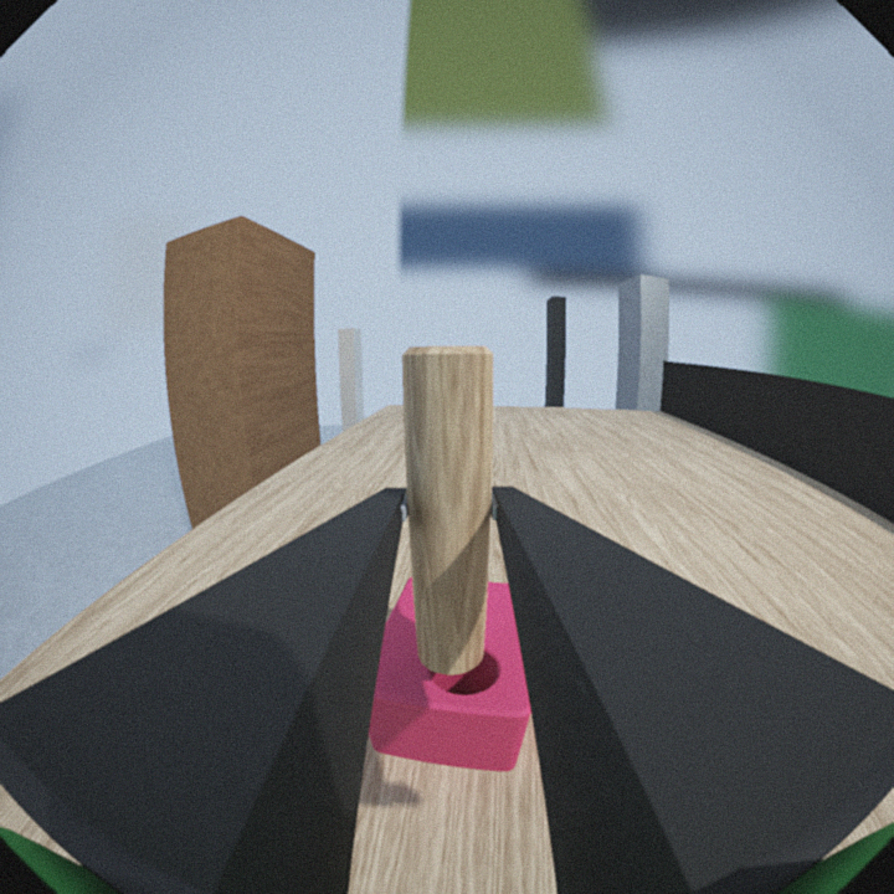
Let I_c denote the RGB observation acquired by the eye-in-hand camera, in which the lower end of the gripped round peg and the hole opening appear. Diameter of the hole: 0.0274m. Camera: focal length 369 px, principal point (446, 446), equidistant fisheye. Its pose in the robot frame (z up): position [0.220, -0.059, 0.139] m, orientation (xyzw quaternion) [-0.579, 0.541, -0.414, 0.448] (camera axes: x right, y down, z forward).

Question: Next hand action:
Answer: Shift the gripped round peg 5.4 mm right and 3.6 mm farther from the camera. Then guide it straight in.
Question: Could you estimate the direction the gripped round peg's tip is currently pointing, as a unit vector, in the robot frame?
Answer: [0.00, -0.01, -1.00]
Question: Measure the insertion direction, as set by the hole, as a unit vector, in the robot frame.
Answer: [0.00, 0.00, -1.00]
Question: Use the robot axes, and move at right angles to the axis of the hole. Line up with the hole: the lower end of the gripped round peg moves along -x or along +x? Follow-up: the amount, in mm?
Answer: 3.8 mm +x
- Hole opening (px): (464, 667)
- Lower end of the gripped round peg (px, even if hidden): (450, 654)
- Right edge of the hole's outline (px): (498, 667)
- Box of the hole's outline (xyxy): [430, 644, 498, 693]
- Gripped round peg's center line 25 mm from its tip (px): (450, 604)
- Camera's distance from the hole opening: 15.5 cm
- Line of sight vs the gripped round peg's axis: 43°
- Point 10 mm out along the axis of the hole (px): (465, 651)
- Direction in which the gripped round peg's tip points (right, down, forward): [0.01, 0.97, 0.25]
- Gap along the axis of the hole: 12.1 mm
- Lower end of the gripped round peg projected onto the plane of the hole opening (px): (450, 674)
